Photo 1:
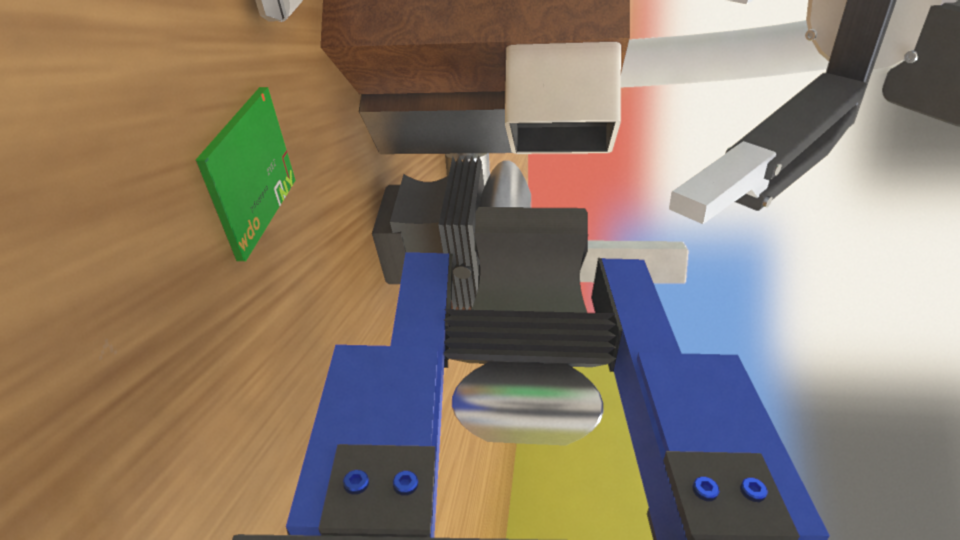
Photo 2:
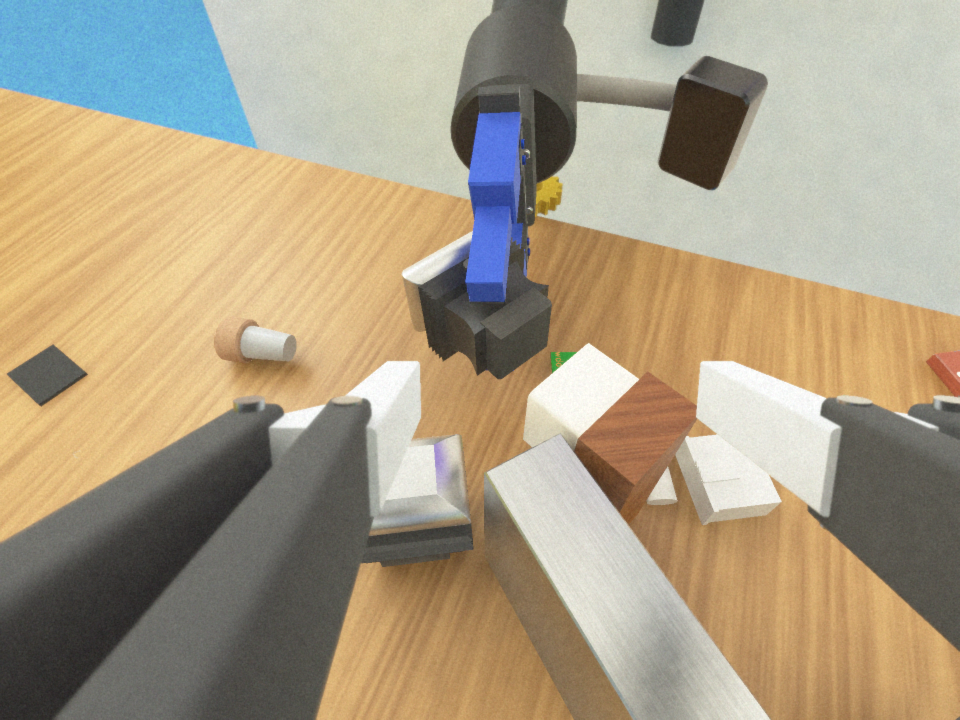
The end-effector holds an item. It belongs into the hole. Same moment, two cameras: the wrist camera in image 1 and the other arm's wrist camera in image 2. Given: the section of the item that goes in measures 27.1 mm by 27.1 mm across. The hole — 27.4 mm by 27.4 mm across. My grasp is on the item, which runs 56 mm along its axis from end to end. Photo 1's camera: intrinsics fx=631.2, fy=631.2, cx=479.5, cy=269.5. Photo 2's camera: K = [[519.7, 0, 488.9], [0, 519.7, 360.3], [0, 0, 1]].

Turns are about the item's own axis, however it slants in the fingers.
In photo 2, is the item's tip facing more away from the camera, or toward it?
toward
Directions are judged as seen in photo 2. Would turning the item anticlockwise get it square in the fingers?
yes
